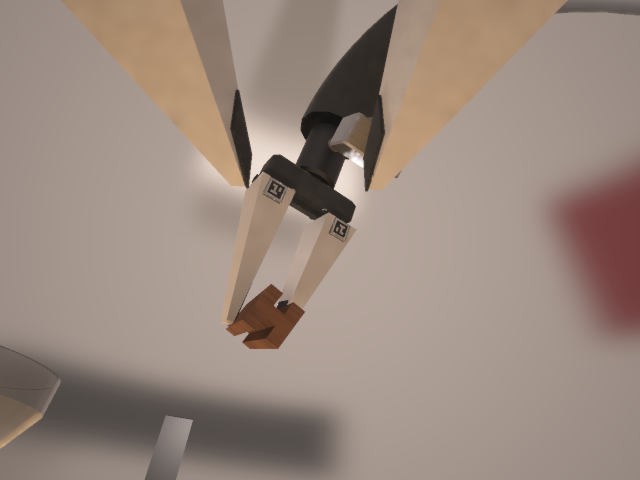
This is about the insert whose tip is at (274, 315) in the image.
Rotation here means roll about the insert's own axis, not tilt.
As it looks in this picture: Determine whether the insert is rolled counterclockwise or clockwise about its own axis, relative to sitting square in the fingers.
clockwise
